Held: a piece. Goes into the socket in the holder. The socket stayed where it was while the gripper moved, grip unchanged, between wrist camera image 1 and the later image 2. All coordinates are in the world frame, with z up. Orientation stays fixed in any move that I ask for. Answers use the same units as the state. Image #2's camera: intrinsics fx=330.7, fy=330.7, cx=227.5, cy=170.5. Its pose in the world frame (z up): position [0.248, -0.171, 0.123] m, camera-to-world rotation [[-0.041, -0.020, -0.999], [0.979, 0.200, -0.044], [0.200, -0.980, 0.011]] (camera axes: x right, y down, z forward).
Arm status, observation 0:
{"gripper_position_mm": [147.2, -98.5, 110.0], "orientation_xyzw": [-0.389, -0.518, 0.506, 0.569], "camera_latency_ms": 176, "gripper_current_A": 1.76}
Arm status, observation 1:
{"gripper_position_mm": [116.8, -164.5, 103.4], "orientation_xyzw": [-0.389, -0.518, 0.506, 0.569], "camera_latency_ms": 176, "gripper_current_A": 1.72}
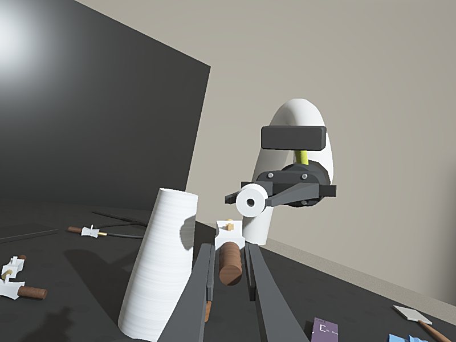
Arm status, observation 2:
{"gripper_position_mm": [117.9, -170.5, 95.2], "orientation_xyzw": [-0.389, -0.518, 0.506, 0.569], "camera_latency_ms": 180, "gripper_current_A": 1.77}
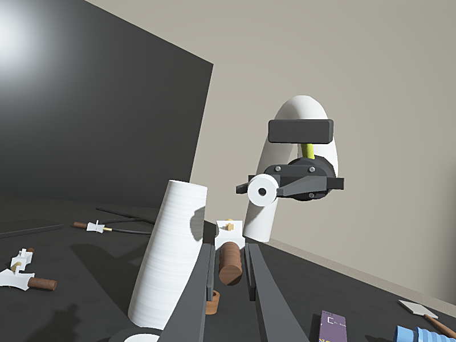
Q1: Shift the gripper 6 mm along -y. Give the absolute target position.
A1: [117.9, -176.5, 95.2]

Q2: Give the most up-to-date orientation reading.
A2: [-0.389, -0.518, 0.506, 0.569]

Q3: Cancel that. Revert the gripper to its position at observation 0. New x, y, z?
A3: [147.2, -98.5, 110.0]
